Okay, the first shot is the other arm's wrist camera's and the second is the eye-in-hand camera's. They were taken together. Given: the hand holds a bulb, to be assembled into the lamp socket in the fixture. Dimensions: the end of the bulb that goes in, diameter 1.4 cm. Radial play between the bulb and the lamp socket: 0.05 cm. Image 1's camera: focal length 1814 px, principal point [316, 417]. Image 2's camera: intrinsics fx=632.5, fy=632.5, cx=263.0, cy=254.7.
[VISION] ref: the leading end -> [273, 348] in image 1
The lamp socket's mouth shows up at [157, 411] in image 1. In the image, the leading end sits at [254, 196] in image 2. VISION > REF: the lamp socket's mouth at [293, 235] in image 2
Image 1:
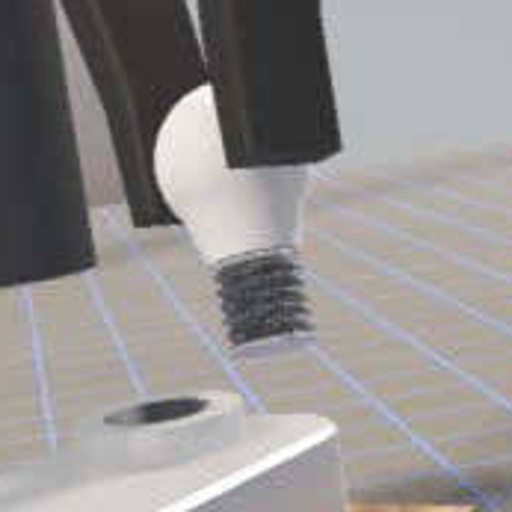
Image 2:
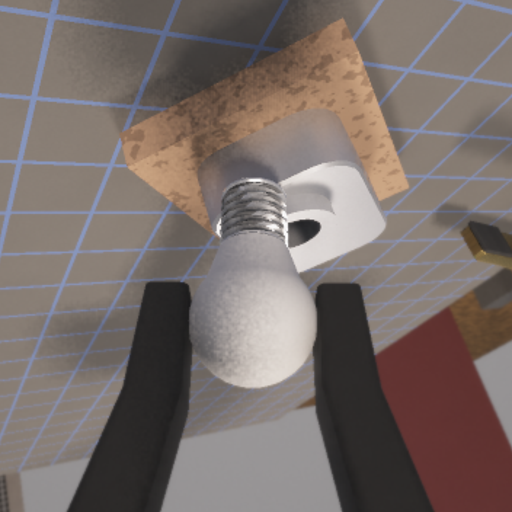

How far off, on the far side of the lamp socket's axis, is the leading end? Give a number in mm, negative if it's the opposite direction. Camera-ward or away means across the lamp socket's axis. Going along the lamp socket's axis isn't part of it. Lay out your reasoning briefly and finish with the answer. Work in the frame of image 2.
Image 2: leading end at [254, 196], lamp socket at [293, 235]
Image 1: leading end at [273, 348], lamp socket at [157, 411]
Let g be the gap along the axis, d the offset away from image 2's camera, and s the offset to the right in image 2
s ≈ -5.6 mm
In image 2 it looks -10.4 mm out along the axis: 0.91 g + 0.42 d + 0.01 s = -10.4
In image 1 it looks 18.6 mm across the axis (right is positive): -0.77 d + 0.64 s = 18.6
Solving: g = 1.9 mm, d = -28.8 mm
Final answer: -28.8

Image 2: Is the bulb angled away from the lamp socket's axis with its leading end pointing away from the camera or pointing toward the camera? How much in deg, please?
Away, 10°

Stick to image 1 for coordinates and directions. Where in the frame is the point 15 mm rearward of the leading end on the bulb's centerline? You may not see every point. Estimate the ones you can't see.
[253, 252]

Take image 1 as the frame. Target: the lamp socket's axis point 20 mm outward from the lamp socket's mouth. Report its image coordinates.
[134, 268]

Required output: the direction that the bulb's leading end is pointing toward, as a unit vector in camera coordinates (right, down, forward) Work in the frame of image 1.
[0.20, 0.98, -0.09]

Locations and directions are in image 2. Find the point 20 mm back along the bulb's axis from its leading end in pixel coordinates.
[253, 278]

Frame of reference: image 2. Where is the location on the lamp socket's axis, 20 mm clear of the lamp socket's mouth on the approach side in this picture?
[318, 306]

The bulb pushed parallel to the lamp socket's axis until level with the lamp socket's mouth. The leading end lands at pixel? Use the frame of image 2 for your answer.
[251, 188]

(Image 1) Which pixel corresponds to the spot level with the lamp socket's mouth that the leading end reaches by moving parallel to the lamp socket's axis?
[275, 362]

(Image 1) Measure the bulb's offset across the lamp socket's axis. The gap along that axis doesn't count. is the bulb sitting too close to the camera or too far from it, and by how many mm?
too far from the camera, 23.4 mm

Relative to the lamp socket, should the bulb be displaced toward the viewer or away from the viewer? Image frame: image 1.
Toward the viewer
